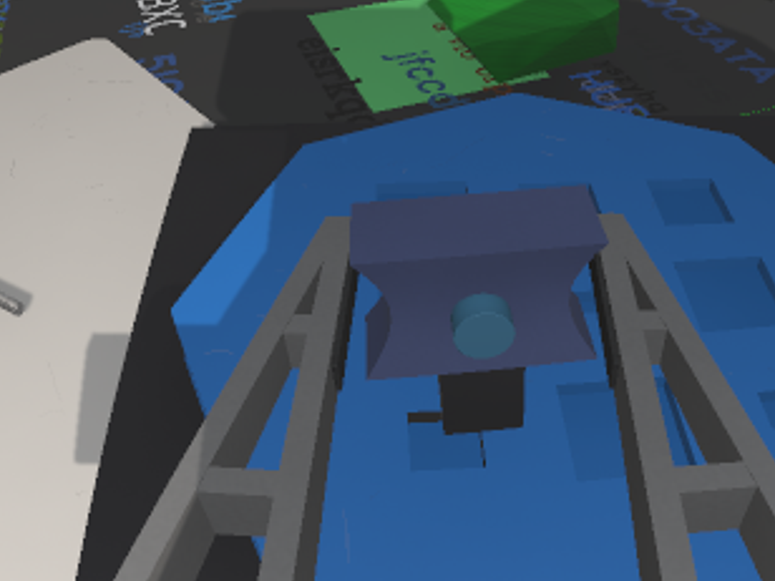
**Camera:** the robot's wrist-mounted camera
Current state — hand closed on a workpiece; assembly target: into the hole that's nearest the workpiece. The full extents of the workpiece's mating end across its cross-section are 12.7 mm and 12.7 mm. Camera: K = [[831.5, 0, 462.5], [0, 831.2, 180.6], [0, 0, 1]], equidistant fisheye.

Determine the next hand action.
Tilt the workpiece's back end 4° to the right and 4° toward the viewer, pivoting on its leading end. Shift the workpiece 5 mm to the left and 1 mm away from the viewer. Then guide it straight in.
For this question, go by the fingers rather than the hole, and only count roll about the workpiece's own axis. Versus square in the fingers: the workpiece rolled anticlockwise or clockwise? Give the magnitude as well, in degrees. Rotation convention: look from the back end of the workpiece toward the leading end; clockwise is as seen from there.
6° anticlockwise
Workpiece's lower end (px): (479, 404)
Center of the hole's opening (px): (445, 439)
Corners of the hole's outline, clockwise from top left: (406, 412), (478, 408), (486, 467), (410, 471)
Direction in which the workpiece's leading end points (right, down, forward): [0.03, 0.84, 0.54]
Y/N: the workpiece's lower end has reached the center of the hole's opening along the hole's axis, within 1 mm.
No
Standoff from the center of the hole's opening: 12 mm
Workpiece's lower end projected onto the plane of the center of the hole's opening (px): (476, 447)
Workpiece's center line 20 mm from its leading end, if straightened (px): (485, 320)
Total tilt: 5°
